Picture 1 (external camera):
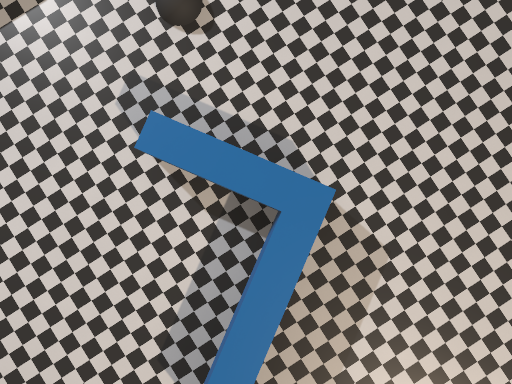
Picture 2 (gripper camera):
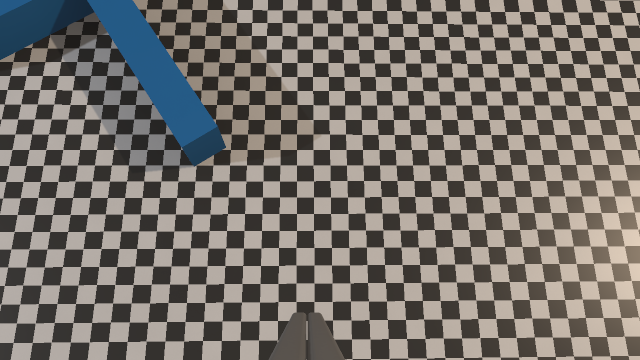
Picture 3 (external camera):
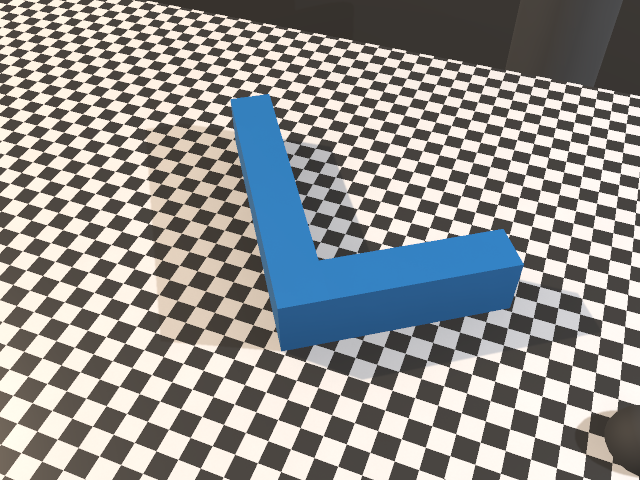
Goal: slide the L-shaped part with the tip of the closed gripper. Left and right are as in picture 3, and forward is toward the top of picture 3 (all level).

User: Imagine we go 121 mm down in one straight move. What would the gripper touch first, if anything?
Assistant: Nothing
